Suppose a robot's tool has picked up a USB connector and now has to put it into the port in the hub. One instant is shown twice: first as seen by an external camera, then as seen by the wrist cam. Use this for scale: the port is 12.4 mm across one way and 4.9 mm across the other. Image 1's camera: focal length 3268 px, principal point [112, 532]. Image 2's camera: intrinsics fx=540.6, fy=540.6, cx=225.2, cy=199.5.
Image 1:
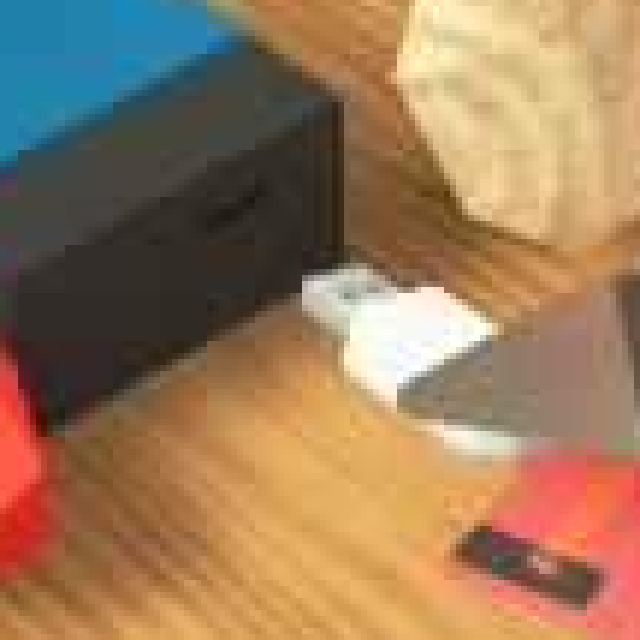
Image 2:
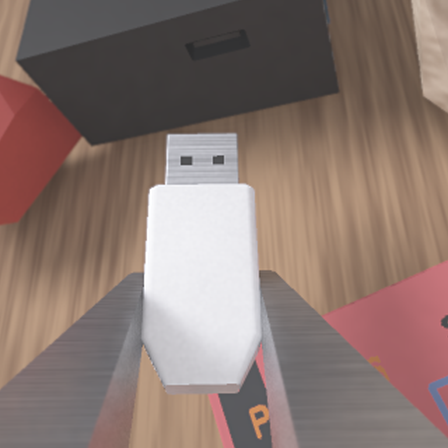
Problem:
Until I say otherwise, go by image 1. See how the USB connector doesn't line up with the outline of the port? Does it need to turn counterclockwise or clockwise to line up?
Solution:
counterclockwise
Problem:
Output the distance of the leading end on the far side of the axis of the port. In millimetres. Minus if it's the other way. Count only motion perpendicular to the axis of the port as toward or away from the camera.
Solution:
-3
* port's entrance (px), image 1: [234, 208]
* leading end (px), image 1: [331, 285]
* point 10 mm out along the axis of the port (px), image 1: [279, 240]
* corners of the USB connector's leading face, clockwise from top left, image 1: [304, 278], [365, 264], [358, 292], [297, 306]
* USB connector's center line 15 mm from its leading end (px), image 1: [403, 336]
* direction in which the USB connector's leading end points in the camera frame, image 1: [-0.63, -0.51, 0.59]
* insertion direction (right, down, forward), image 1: [-0.63, -0.51, 0.59]
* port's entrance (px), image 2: [217, 45]
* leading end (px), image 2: [202, 141]
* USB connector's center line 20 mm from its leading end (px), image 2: [202, 243]
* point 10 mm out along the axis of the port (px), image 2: [218, 83]
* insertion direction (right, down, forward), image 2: [-0.02, -0.86, 0.51]
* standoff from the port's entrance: 24 mm
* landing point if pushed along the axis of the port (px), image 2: [202, 42]
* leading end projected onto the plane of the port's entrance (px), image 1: [220, 206]
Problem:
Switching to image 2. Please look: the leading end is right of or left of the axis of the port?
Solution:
left
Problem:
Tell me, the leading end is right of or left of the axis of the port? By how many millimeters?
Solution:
3 mm left
